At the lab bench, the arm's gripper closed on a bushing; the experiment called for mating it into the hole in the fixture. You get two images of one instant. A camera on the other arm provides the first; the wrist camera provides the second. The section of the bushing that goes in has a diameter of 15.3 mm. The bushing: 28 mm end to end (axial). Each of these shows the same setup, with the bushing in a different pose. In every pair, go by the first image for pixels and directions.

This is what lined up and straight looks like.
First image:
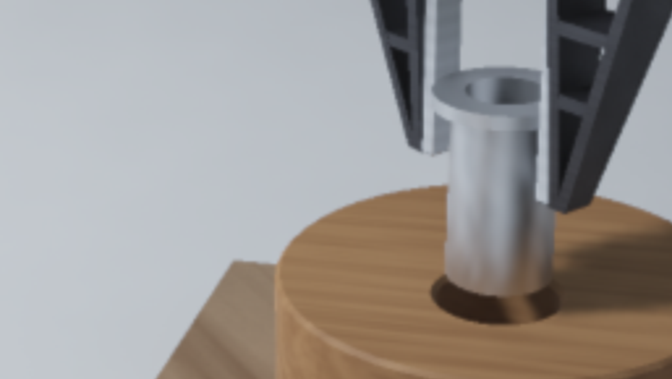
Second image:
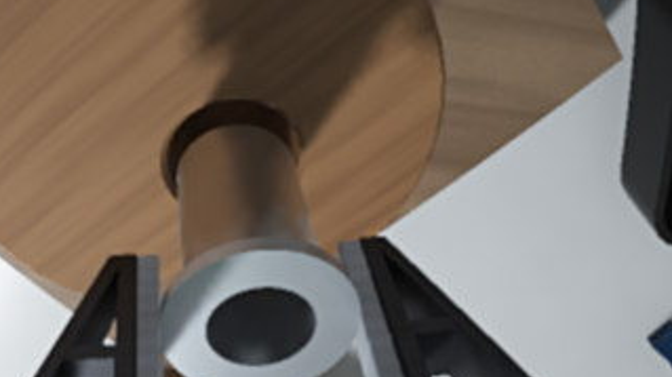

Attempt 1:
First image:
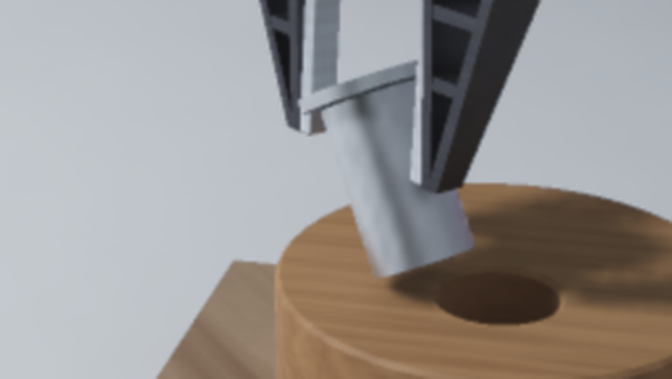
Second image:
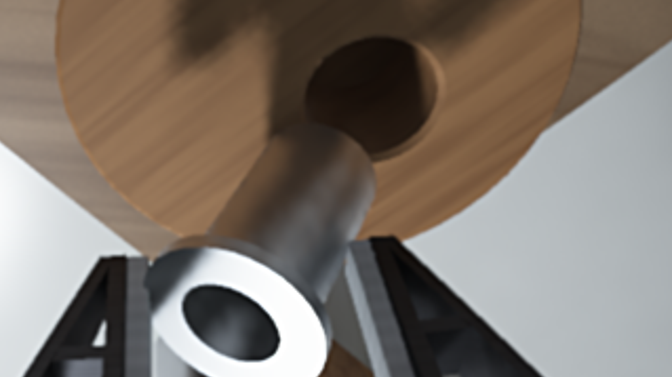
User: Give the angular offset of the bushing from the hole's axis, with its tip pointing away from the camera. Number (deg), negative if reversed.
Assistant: -22

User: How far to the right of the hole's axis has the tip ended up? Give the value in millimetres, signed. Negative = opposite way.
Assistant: -10.7

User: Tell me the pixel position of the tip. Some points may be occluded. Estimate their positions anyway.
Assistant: (424, 261)

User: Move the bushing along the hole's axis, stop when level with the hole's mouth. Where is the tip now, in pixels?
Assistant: (424, 290)
